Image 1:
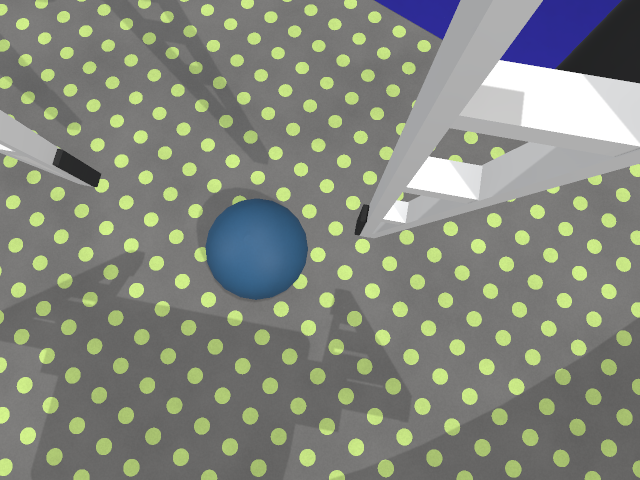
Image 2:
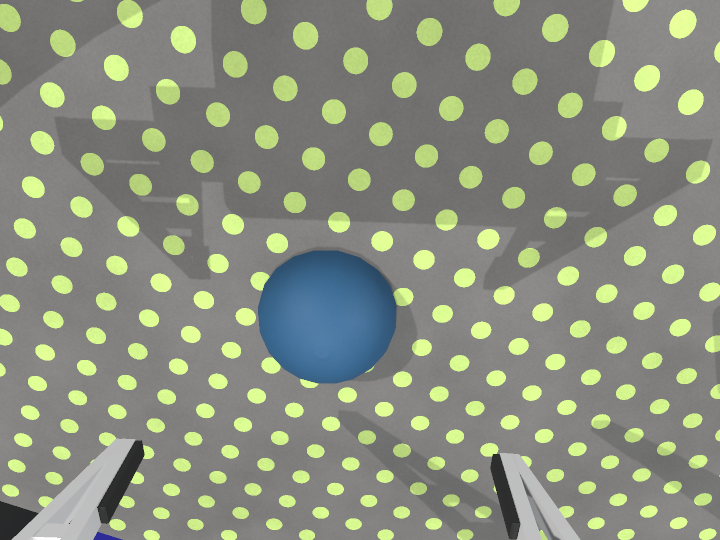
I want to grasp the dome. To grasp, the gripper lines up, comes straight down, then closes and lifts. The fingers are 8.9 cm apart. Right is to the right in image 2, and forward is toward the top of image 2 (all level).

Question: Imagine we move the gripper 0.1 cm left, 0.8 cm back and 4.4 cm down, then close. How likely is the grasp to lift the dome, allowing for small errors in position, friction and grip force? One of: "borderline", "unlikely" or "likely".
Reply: unlikely
